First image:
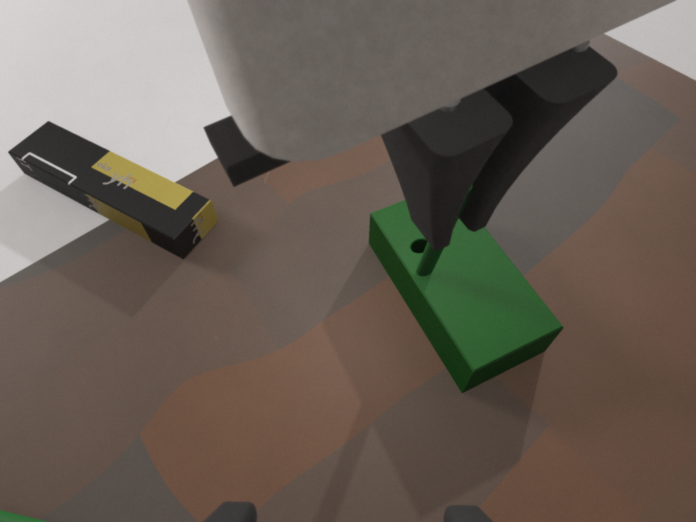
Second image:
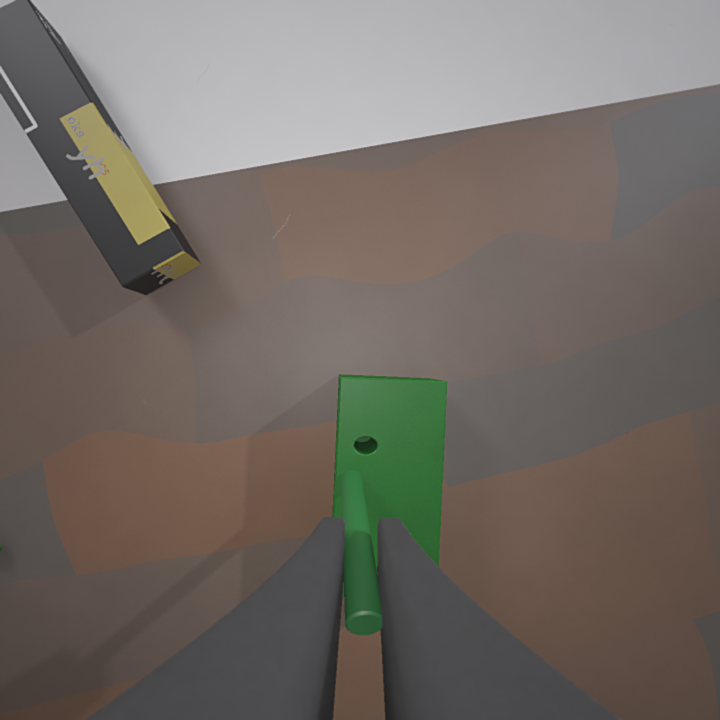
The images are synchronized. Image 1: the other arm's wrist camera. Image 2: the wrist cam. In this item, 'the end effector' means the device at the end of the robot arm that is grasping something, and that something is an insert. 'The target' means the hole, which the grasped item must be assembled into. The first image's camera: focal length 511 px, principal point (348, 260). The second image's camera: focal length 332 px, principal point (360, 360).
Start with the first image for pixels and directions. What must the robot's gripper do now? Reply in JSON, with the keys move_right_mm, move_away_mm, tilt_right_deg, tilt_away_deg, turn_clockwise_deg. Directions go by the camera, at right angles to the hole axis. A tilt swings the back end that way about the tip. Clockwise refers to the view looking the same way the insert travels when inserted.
{"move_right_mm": -3.7, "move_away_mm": 12.3, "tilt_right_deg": -5, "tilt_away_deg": 6, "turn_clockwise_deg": 2}
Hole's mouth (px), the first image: (420, 245)
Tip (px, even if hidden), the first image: (424, 270)
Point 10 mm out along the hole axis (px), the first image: (423, 232)
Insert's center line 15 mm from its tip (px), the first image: (431, 254)
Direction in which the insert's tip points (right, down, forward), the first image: [-0.06, 0.44, 0.90]
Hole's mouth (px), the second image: (365, 445)
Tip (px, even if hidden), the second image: (351, 476)
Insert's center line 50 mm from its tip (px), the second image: (360, 579)
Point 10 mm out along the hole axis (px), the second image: (368, 453)
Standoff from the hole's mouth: 0.0 cm
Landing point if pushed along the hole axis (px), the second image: (351, 476)
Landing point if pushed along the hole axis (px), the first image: (424, 270)

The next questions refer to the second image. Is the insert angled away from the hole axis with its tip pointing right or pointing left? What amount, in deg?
Right, 2°

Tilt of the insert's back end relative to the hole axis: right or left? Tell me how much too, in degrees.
Left, 2°
